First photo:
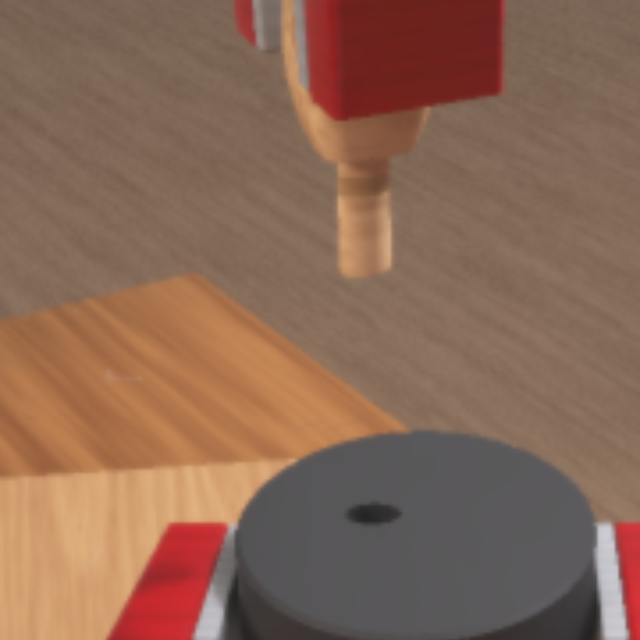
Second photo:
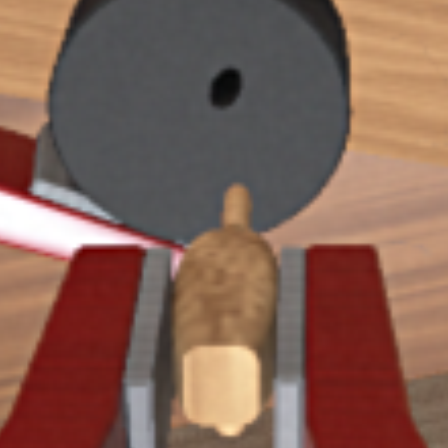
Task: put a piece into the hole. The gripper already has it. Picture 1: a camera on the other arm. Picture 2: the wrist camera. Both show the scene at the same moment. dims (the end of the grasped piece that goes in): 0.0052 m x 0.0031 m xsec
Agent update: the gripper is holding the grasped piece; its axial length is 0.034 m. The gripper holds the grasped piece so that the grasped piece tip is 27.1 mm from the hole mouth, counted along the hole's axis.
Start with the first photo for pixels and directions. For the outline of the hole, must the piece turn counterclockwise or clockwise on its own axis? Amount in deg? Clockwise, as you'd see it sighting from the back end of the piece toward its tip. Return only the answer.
clockwise, 23°
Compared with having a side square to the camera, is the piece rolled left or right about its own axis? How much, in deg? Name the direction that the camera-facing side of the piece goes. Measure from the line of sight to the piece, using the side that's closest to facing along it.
Unclear from this view: probably between 6° right and 36° right. I'd look again from closer, or from another side.
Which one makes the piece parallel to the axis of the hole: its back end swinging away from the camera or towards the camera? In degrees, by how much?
0°
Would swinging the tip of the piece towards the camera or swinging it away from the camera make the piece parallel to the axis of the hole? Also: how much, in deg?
0°
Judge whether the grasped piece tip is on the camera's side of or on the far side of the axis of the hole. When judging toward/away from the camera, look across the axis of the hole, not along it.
far side
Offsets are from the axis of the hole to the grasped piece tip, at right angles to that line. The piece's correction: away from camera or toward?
Toward the camera.
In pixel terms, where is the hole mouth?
(373, 513)
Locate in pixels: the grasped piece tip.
(365, 270)
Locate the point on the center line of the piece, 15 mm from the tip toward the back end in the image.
(362, 126)
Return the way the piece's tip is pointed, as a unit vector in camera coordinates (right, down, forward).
[-0.02, 0.88, 0.47]
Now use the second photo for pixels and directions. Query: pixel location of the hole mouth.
(225, 88)
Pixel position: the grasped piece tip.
(237, 204)
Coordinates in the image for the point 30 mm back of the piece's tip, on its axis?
(223, 363)
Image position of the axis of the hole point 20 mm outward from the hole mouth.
(216, 163)
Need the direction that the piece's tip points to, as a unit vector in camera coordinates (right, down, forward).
[-0.02, -0.39, 0.92]
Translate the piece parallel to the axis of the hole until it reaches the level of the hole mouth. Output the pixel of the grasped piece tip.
(247, 97)
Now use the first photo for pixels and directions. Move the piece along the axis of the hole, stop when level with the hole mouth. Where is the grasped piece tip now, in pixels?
(375, 498)
